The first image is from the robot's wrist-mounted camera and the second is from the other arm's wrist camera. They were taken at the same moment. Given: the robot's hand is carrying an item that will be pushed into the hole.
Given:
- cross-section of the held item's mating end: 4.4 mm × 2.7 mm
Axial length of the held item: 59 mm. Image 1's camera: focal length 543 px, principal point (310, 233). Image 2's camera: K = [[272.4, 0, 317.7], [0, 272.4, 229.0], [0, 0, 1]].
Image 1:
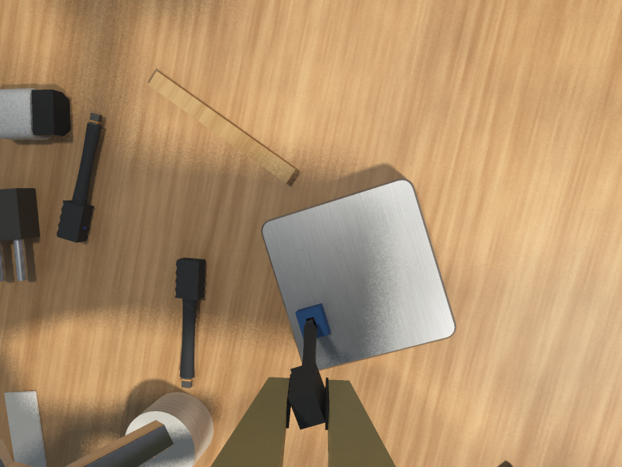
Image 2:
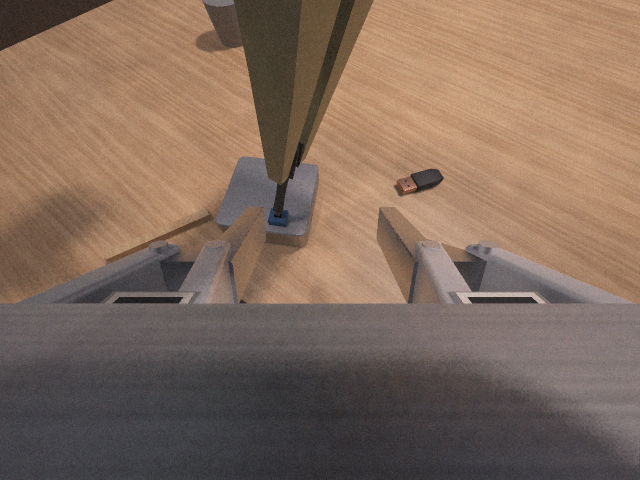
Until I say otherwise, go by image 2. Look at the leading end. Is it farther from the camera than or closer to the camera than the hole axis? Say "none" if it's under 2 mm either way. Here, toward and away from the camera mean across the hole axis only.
none
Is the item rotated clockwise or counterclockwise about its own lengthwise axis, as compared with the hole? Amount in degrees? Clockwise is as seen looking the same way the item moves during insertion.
0.0 deg
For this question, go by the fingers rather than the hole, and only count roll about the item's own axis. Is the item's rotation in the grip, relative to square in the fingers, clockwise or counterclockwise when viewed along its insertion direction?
Counterclockwise
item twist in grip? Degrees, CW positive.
-20.7°
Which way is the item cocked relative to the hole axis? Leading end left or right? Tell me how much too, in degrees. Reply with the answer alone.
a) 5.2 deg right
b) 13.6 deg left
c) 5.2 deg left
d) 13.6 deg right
b
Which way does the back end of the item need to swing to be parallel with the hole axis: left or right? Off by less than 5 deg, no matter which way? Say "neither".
left
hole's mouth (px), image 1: (311, 324)
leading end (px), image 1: (310, 325)
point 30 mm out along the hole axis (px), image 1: (295, 345)
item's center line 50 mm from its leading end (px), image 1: (307, 394)
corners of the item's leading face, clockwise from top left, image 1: (305, 321), (312, 319), (315, 329), (309, 331)
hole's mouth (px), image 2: (277, 215)
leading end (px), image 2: (277, 213)
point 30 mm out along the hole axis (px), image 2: (270, 189)
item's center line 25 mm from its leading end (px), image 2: (281, 190)
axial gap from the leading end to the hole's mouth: 2.0 mm
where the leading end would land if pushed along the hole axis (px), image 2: (277, 215)
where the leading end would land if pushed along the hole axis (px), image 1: (311, 324)
